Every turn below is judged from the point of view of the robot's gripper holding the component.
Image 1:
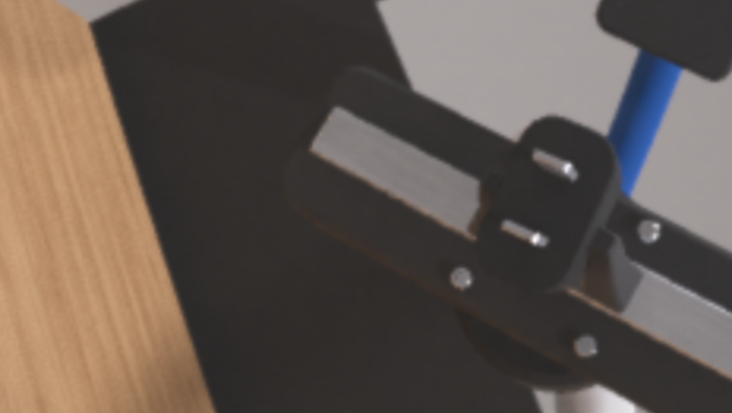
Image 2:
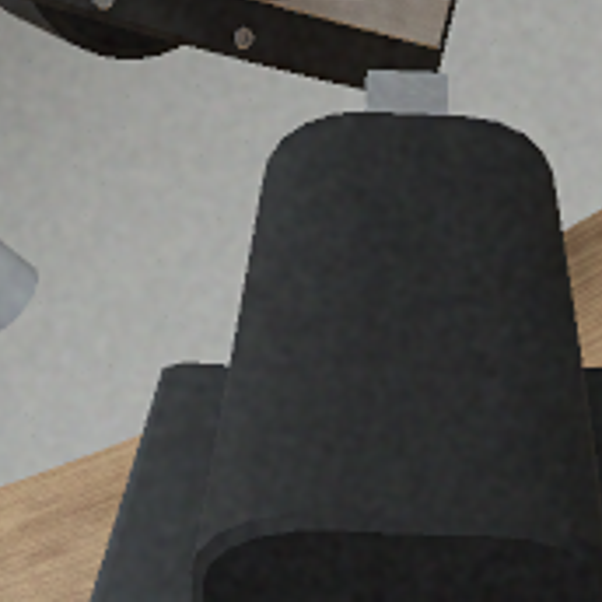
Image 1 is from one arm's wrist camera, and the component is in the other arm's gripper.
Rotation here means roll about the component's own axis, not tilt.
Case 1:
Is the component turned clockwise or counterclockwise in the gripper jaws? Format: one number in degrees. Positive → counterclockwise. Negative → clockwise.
-3.5
